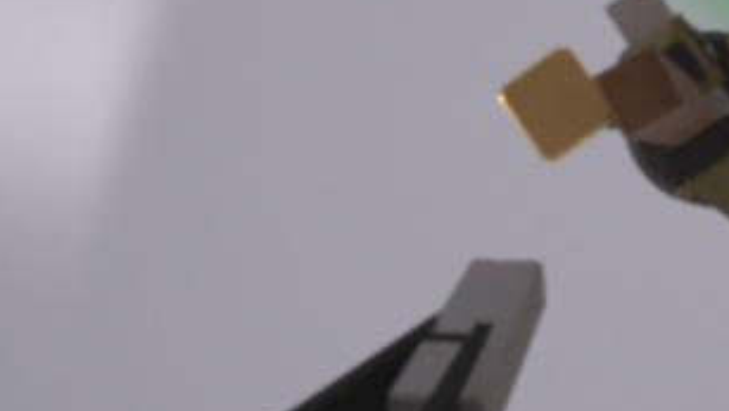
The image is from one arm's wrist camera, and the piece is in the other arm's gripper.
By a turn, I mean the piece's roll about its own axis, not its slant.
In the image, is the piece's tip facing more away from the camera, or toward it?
toward
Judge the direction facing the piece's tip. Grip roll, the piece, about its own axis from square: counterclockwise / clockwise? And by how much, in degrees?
clockwise, 5°
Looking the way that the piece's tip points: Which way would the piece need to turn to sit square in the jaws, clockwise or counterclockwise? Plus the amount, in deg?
clockwise, 5°
